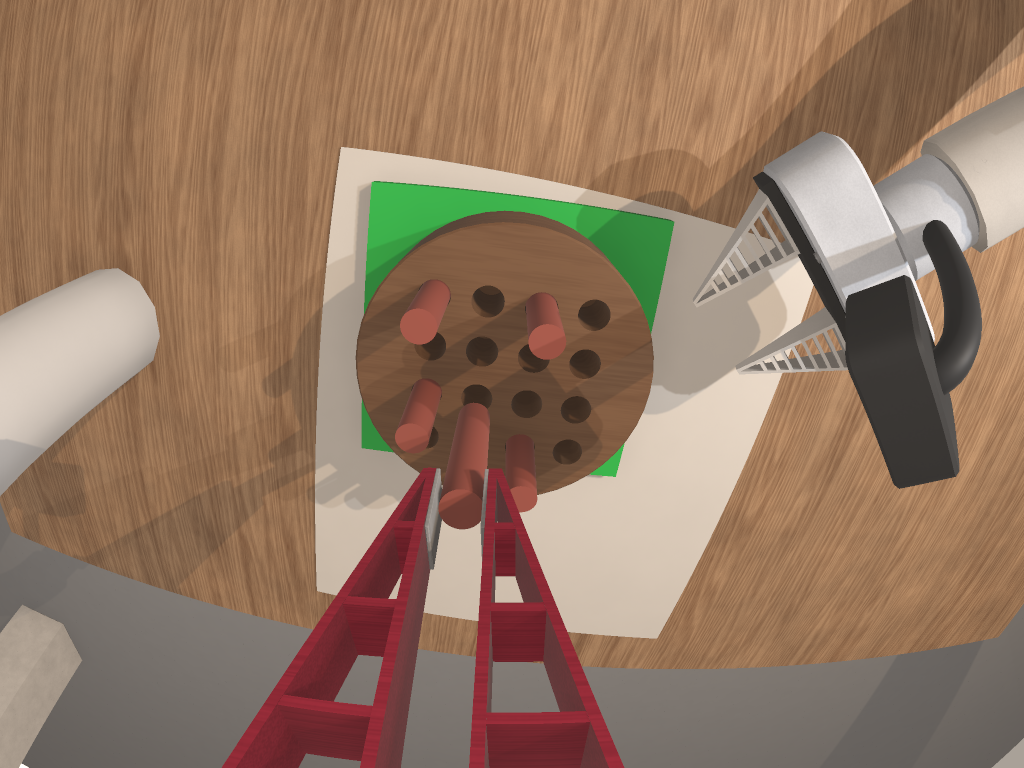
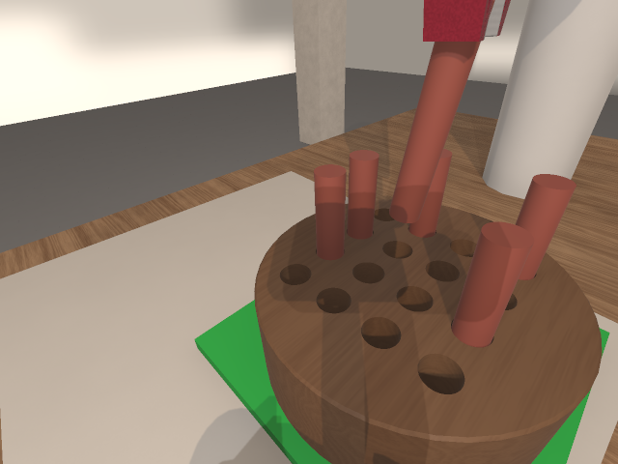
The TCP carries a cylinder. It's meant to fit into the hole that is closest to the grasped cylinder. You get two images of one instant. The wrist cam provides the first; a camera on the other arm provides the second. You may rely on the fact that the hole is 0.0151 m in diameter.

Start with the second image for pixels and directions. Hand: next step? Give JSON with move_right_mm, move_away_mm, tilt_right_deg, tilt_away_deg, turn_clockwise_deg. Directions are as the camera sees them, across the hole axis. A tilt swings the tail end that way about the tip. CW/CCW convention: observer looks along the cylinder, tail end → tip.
{"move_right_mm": -0.7, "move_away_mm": 0.5, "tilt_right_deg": -7, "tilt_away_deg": 4, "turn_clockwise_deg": 0}
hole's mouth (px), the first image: (476, 398)
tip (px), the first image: (474, 417)
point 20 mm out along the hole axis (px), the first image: (474, 417)
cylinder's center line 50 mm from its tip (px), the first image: (467, 464)
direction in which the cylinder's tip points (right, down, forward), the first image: [-0.02, -0.28, 0.96]
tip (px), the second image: (403, 214)
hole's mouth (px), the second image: (397, 249)
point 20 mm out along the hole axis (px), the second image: (402, 216)
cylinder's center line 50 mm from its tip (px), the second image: (436, 108)
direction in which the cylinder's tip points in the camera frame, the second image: [-0.06, 0.76, 0.64]
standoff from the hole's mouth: 21.6 mm
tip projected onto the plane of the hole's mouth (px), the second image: (398, 250)
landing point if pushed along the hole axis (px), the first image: (477, 396)
